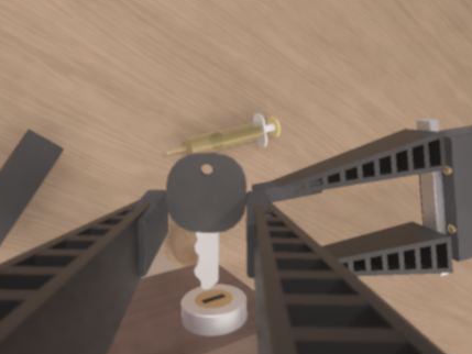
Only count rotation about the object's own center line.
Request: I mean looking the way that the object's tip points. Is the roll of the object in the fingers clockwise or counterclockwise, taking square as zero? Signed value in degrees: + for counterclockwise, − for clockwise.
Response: 0
